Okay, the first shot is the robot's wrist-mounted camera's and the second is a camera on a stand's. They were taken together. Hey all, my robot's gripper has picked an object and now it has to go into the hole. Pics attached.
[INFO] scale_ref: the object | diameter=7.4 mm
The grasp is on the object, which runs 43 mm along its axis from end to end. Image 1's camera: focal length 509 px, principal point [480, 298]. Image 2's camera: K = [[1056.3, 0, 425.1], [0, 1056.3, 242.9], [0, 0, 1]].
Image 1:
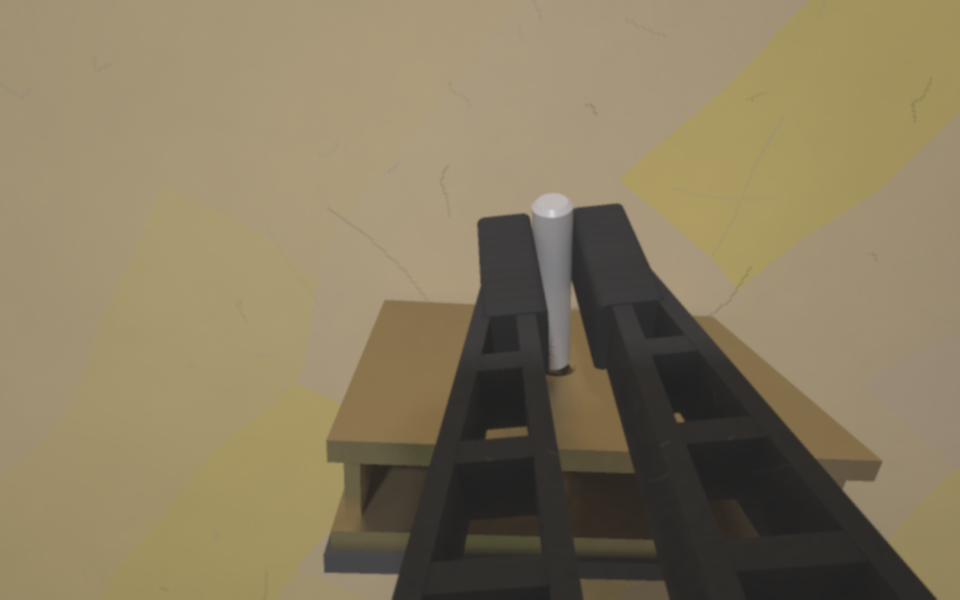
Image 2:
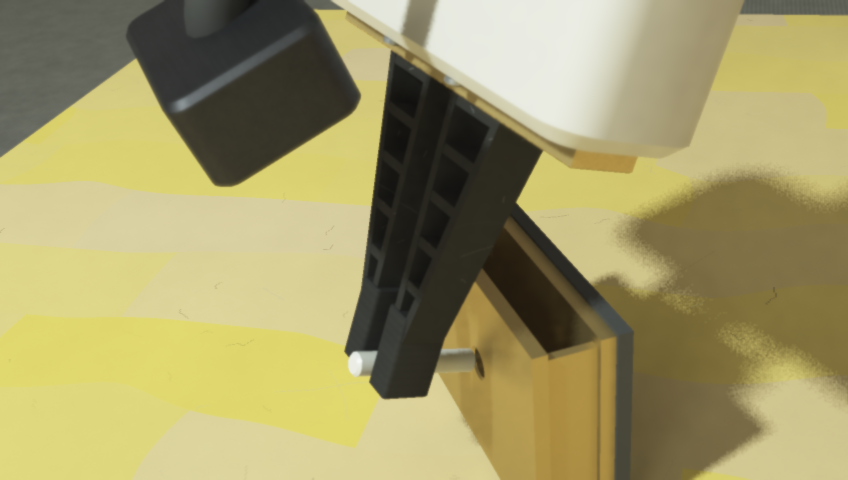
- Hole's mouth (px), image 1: [552, 364]
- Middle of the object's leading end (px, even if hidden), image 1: [553, 359]
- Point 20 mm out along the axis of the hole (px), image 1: [562, 285]
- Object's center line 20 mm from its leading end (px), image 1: [553, 296]
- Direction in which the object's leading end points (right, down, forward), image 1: [0.10, 0.74, 0.67]
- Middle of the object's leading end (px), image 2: [470, 360]
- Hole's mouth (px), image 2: [477, 363]
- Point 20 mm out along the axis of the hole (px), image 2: [418, 379]
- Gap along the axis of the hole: 2.4 mm
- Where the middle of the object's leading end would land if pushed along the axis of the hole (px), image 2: [477, 358]
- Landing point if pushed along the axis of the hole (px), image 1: [552, 368]

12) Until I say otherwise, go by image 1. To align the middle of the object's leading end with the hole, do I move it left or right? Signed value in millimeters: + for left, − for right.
+0.2

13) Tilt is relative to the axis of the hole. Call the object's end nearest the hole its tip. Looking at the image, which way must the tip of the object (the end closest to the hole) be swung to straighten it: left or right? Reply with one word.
left

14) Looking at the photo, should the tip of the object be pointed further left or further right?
It should be pointed further left.

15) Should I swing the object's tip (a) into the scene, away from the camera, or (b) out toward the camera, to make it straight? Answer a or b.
b

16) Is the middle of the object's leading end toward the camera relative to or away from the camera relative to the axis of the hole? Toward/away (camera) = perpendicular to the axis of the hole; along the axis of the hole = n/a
Toward
